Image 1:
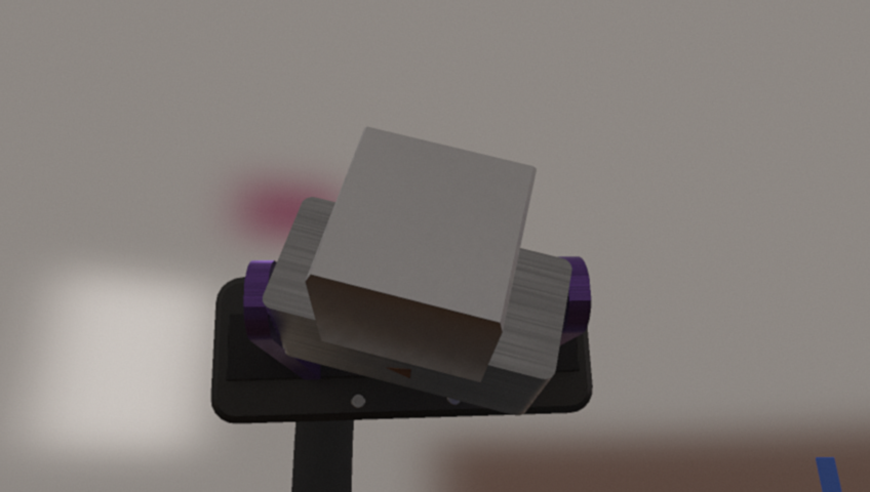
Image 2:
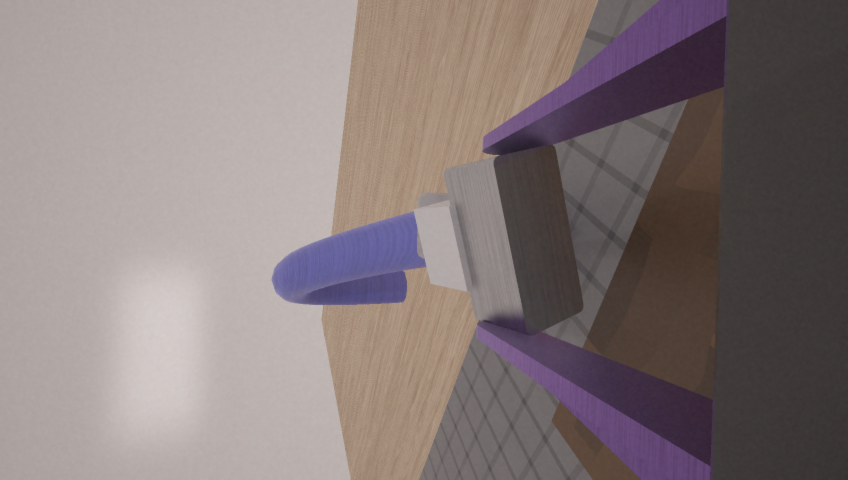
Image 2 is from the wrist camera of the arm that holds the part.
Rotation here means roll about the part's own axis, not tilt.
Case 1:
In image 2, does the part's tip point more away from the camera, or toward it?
away

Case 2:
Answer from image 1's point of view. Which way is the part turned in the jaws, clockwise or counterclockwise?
clockwise
